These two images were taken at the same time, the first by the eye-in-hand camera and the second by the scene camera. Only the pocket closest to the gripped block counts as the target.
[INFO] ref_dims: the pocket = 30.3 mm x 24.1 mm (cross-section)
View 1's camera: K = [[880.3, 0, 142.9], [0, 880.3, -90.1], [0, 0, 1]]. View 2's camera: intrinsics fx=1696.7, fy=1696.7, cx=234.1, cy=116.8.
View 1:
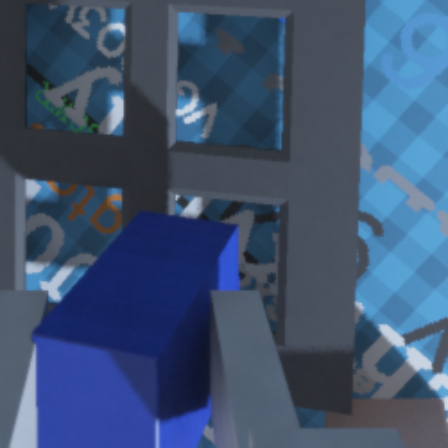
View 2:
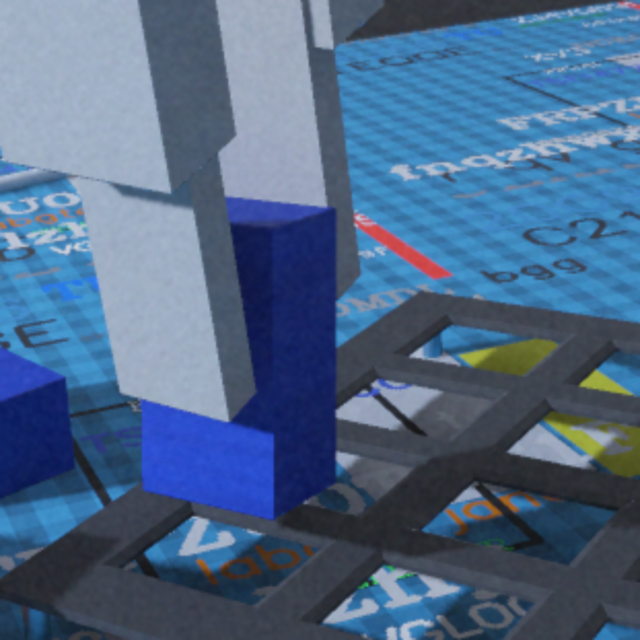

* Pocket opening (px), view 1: (224, 266)
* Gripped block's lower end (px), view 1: (189, 280)
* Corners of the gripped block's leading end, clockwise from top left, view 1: (140, 209), (239, 224), (239, 352), (142, 333)
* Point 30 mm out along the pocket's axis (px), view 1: (204, 337)
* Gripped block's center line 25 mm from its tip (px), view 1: (150, 340)
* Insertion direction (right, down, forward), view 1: [0.22, -0.07, 0.97]
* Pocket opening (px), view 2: (221, 550)
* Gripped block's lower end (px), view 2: (240, 487)
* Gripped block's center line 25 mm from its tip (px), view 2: (239, 356)
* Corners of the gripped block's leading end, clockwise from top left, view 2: (142, 491), (210, 457), (336, 484), (273, 521)
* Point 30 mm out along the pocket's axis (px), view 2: (208, 400)
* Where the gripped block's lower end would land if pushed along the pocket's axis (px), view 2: (244, 536)
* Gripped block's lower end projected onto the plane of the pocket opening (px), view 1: (196, 259)
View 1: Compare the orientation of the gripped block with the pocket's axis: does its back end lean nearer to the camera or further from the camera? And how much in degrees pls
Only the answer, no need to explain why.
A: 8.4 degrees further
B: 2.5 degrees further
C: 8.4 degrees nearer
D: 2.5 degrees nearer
B
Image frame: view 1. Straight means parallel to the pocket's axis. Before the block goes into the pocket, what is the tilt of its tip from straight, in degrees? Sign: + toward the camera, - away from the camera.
+2.5°
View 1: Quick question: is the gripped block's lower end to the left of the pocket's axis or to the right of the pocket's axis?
Left
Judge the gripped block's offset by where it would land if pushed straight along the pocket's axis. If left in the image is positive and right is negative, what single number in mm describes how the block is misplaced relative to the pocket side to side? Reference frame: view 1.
+6.4 mm
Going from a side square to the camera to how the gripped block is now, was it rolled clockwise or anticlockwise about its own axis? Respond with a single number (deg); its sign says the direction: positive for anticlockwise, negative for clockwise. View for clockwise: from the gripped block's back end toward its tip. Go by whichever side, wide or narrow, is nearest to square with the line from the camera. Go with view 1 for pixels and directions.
30.5
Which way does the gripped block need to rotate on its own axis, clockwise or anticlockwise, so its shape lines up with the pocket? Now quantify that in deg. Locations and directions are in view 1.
1.3 degrees clockwise
